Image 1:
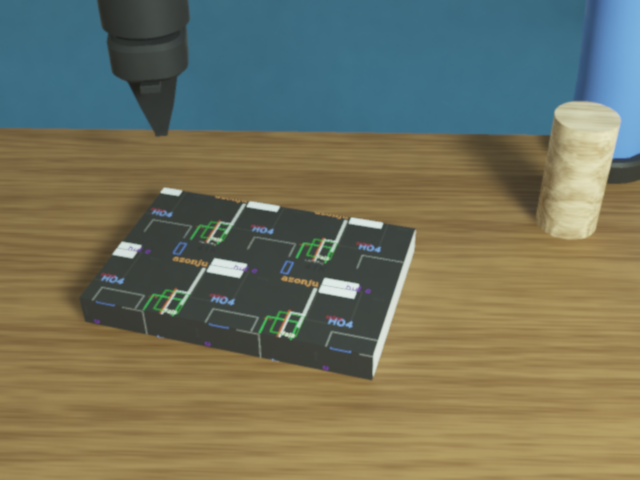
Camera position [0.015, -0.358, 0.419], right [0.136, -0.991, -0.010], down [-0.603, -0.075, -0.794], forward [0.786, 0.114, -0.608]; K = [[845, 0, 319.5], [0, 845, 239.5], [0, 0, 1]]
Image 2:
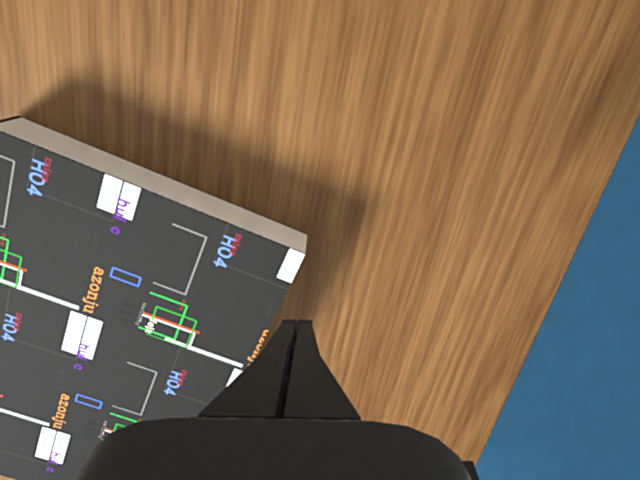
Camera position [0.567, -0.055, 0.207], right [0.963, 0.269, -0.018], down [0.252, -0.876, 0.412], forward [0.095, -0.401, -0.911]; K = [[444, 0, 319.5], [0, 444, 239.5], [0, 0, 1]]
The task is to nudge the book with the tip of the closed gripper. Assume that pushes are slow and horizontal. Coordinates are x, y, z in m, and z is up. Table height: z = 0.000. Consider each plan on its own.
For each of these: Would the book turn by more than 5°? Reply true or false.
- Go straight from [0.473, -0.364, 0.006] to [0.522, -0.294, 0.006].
true
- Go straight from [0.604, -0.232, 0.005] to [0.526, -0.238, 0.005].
false
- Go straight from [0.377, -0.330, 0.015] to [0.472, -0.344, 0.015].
true
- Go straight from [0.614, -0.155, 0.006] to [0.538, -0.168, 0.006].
true
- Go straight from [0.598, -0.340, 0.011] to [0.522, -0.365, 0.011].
true
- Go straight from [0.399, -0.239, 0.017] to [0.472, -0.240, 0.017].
false
